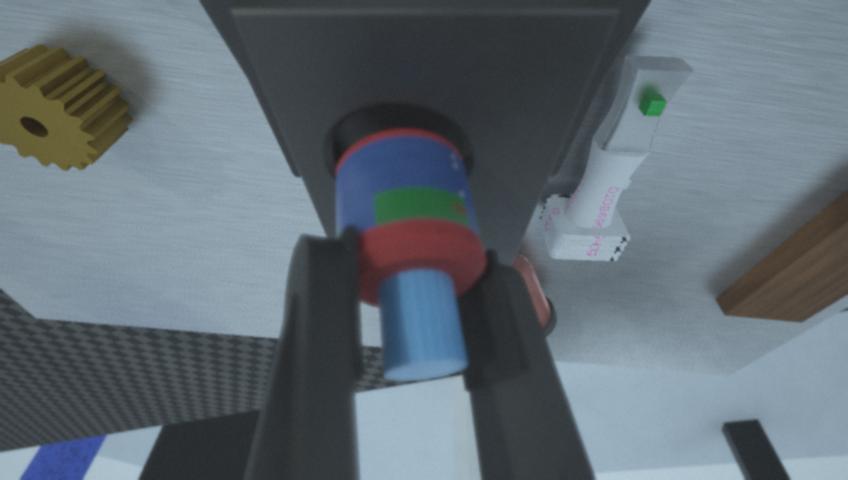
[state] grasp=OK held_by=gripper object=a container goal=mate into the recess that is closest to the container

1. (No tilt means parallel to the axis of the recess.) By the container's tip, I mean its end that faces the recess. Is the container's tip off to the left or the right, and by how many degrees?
The left, 7.6°
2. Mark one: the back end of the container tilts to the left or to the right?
right
